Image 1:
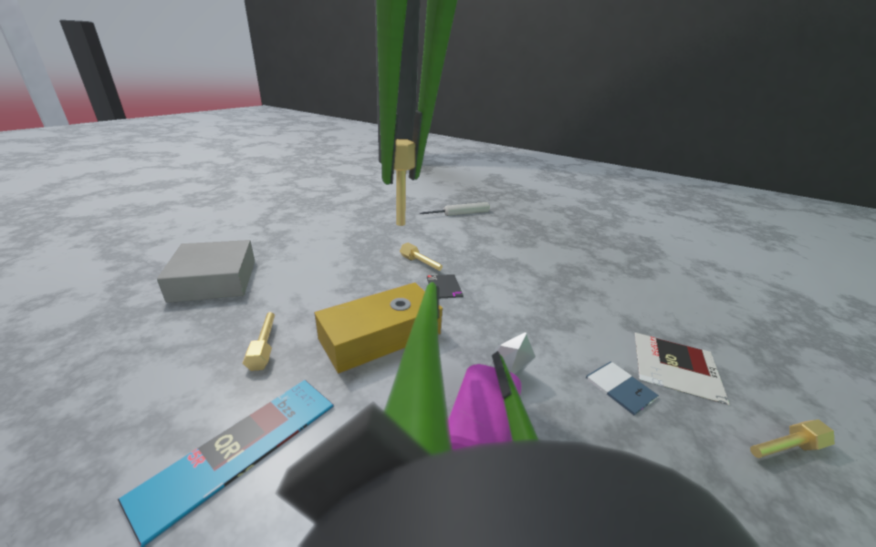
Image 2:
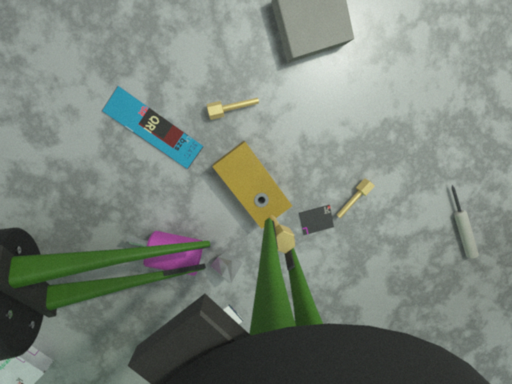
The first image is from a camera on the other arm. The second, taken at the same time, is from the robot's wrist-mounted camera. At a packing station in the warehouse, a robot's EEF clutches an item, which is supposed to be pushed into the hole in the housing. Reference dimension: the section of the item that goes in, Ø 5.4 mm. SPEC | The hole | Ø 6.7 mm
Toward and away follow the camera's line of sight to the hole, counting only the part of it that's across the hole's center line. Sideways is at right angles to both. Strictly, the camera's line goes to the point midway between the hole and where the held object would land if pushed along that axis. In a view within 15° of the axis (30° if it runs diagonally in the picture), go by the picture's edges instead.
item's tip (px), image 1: (400, 224)
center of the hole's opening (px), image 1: (400, 303)
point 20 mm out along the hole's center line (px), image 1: (400, 276)
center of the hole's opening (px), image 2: (261, 200)
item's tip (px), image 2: (271, 218)
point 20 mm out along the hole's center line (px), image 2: (264, 206)
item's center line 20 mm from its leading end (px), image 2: (276, 228)
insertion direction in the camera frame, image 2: [-0.11, -0.21, 0.97]
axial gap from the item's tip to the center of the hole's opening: 55 mm
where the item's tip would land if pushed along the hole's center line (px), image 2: (261, 200)
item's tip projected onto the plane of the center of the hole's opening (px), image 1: (400, 303)
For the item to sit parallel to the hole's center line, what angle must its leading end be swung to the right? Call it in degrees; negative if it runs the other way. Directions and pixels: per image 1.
0
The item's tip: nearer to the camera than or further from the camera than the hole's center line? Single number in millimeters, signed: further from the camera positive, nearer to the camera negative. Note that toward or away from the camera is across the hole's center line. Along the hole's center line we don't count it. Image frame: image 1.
0
